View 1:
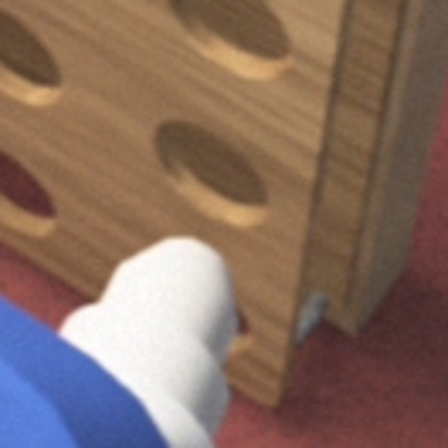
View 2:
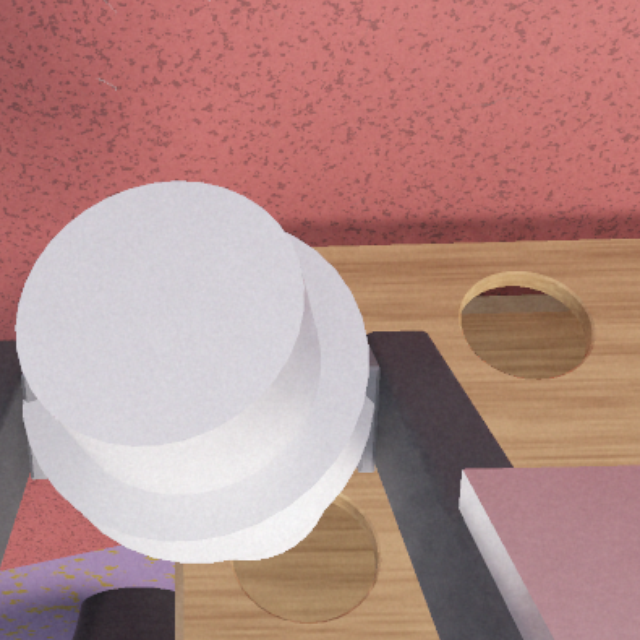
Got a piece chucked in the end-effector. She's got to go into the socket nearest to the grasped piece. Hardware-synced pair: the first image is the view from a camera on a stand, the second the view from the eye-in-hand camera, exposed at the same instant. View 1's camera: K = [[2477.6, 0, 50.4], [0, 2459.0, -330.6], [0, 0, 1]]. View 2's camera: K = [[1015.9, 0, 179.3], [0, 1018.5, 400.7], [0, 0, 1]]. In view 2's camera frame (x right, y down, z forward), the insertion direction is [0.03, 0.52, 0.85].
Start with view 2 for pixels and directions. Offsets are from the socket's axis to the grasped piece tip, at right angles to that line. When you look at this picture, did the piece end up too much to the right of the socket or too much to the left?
left
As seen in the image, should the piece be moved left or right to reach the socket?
Right
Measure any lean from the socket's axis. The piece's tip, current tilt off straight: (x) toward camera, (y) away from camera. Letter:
y
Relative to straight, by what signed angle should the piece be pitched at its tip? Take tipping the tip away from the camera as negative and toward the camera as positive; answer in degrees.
+10°
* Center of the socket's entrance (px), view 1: [209, 173]
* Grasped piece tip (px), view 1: [192, 267]
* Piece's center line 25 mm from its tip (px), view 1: [145, 364]
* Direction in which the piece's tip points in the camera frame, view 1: [0.39, -0.54, 0.74]
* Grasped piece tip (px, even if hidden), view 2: [260, 501]
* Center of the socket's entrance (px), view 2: [304, 550]
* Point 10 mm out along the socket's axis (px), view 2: [309, 527]
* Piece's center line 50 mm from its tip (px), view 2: [194, 378]
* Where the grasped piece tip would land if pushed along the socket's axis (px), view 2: [256, 548]
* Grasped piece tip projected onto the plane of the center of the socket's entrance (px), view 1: [247, 196]
